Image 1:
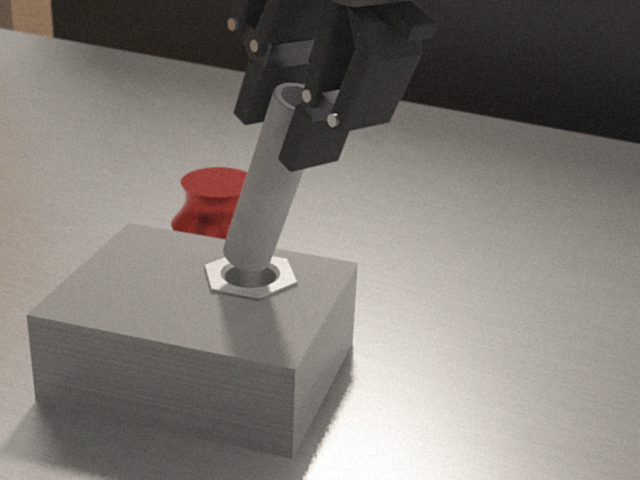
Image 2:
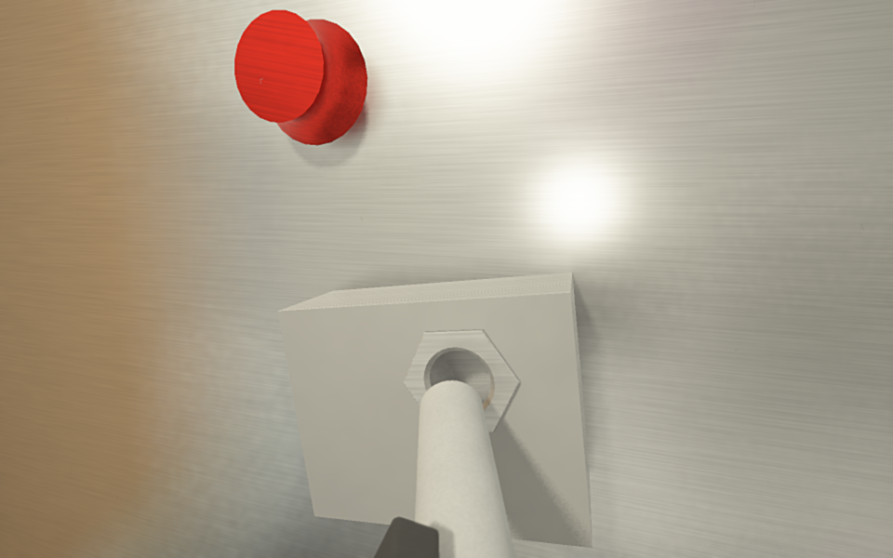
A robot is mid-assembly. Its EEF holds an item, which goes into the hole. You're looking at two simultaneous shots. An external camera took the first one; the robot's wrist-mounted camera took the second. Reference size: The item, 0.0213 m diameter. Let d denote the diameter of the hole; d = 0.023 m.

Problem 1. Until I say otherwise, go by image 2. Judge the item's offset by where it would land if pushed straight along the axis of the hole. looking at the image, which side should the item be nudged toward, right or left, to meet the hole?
left
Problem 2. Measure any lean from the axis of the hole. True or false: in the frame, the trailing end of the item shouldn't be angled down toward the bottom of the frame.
True
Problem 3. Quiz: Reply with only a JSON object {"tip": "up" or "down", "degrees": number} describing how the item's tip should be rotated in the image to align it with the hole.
{"tip": "down", "degrees": 5}
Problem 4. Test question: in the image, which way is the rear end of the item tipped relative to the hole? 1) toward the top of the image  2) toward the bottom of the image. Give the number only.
2
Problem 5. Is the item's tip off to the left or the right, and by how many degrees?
The left, 19°
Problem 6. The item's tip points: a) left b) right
a
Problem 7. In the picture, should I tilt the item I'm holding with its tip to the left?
No
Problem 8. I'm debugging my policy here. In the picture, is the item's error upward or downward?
Downward
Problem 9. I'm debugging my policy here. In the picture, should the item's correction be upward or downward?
Upward
